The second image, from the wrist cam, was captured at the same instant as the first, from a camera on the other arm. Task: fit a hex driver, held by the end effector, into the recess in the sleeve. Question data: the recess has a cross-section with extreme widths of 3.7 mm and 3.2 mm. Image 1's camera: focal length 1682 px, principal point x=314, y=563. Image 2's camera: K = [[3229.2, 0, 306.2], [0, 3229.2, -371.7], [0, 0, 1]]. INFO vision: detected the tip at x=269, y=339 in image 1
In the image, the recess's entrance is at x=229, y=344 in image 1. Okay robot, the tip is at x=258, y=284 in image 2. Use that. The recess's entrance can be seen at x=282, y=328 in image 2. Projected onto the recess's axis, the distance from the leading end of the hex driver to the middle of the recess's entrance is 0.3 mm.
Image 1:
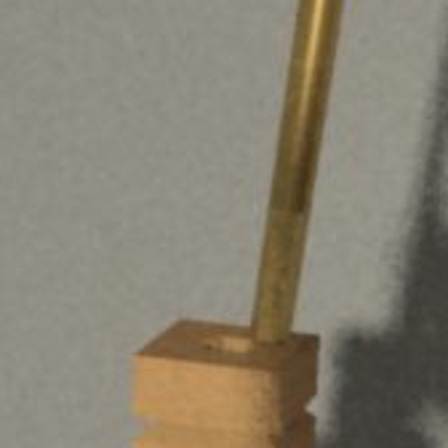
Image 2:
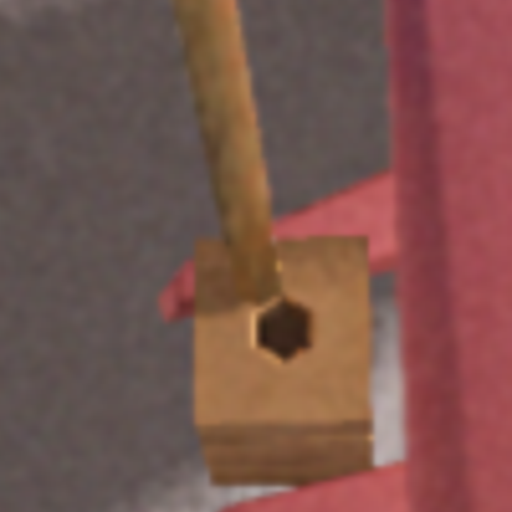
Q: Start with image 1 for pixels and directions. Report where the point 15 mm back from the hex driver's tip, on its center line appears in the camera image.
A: x=300, y=139
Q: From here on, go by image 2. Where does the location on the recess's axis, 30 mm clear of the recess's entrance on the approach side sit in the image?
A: x=268, y=205
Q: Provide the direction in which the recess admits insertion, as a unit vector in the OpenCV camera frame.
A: [0.02, 0.41, 0.91]
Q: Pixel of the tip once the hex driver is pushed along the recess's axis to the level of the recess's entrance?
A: x=258, y=285
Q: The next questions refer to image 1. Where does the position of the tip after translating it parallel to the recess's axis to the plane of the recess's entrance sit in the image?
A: x=269, y=343
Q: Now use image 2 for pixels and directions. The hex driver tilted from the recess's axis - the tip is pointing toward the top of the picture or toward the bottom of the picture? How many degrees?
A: 6° down
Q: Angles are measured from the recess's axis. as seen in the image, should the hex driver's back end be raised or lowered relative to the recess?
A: it should be lowered.
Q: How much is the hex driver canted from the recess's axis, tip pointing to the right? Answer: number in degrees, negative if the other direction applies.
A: 2
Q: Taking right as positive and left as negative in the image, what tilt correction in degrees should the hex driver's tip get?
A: -2°
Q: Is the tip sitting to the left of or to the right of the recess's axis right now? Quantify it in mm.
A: 1 mm left
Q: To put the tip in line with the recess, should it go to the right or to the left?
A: Right
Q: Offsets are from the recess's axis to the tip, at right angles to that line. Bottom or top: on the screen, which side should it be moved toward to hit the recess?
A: bottom
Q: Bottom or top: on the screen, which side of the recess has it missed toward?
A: top
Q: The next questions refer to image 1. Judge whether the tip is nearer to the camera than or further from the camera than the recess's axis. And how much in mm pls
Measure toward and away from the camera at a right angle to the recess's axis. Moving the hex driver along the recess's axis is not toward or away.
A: 1 mm further
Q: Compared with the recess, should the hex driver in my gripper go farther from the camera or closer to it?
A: It should go closer to the camera.
